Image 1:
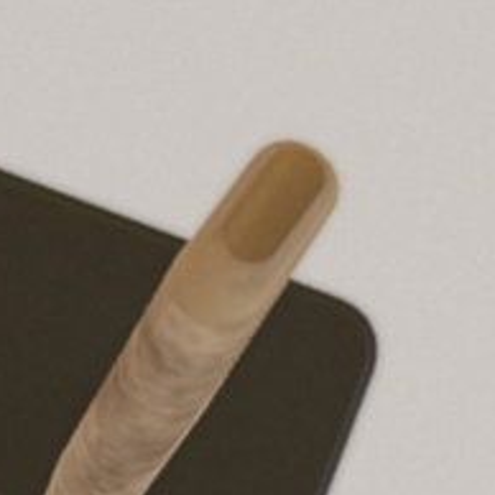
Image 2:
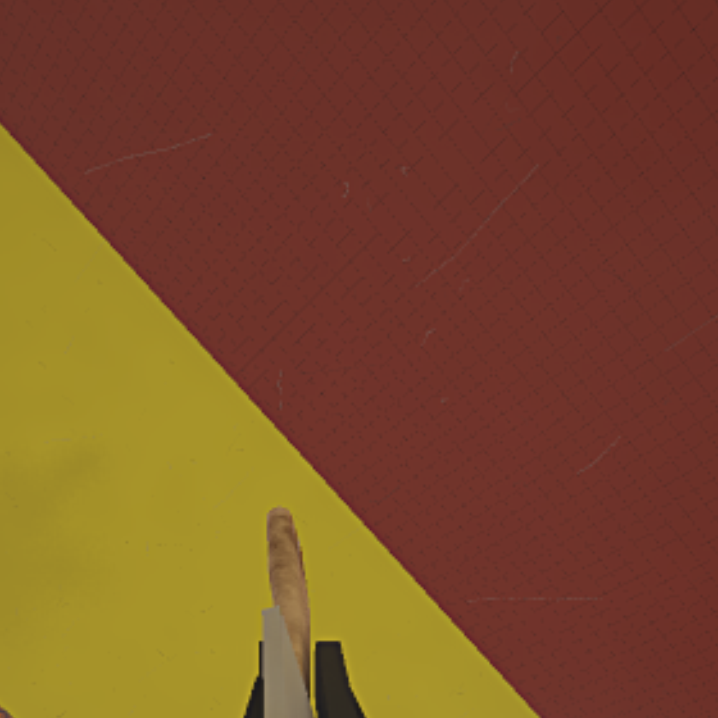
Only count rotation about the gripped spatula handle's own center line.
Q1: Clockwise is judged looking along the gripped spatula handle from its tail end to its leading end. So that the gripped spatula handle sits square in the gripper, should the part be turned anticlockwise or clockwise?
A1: clockwise
